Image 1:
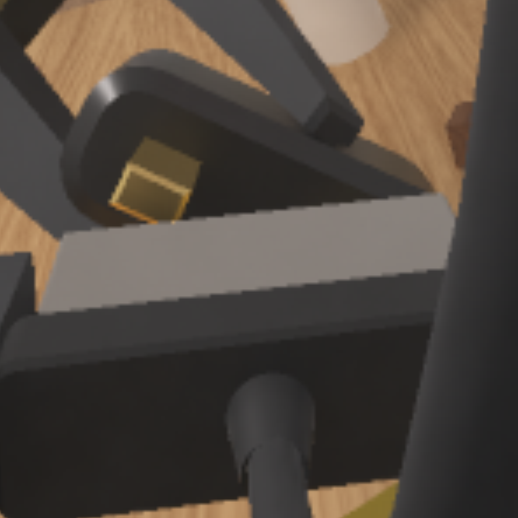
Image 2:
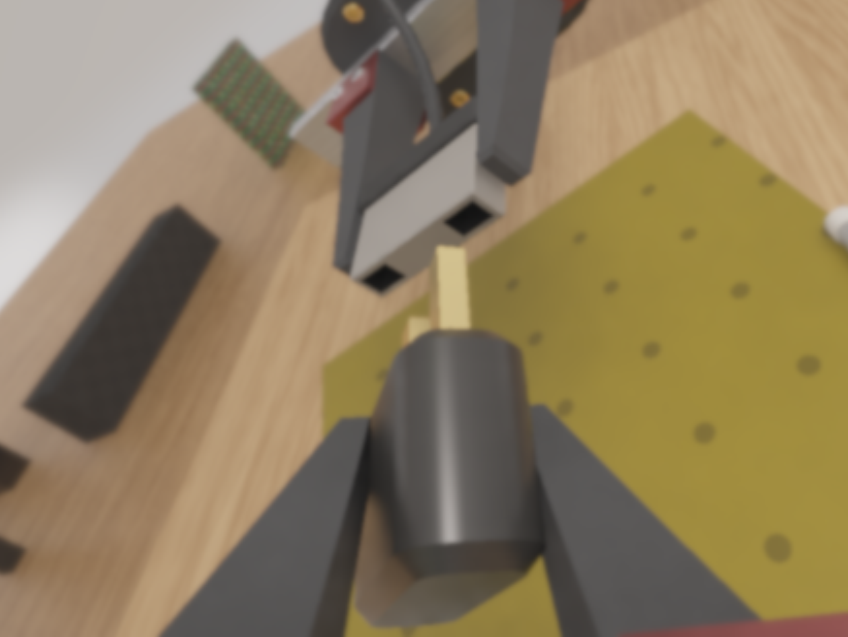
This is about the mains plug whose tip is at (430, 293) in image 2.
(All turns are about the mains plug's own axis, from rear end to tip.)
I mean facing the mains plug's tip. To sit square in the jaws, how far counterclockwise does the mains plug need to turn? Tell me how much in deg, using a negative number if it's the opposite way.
-13.7
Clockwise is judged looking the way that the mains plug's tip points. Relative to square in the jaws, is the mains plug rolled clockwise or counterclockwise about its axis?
Clockwise
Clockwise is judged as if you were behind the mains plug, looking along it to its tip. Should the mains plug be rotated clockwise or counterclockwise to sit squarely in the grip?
Counterclockwise
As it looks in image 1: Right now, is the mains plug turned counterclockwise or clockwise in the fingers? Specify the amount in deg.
13.7° counterclockwise
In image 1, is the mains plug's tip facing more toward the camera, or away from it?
Toward
